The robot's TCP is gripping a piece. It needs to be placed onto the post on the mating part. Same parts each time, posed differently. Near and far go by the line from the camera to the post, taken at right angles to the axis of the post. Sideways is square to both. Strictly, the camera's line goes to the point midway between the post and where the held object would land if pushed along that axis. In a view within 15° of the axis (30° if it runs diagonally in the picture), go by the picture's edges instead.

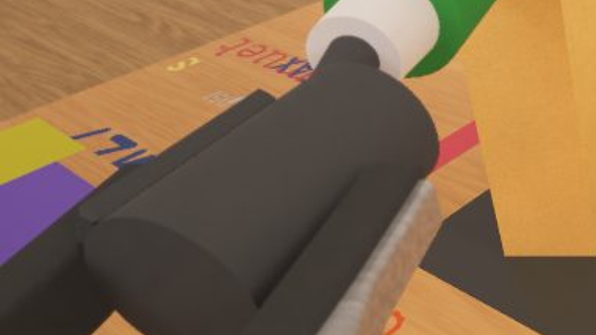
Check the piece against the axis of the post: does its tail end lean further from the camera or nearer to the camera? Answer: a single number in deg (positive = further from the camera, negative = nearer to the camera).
+8.1
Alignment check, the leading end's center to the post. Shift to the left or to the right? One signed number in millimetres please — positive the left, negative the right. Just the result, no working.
+8.2
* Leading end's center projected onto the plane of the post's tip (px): [387, 107]

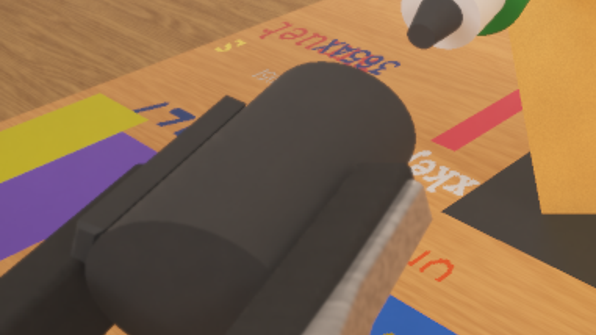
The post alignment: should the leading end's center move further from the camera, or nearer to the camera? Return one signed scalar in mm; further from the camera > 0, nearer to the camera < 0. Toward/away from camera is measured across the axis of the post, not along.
0.0
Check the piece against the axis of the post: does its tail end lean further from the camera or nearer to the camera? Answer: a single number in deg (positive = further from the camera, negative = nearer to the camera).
-0.1
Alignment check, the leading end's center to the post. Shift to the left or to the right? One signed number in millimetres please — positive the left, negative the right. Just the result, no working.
-0.1
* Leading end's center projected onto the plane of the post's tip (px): [420, 36]
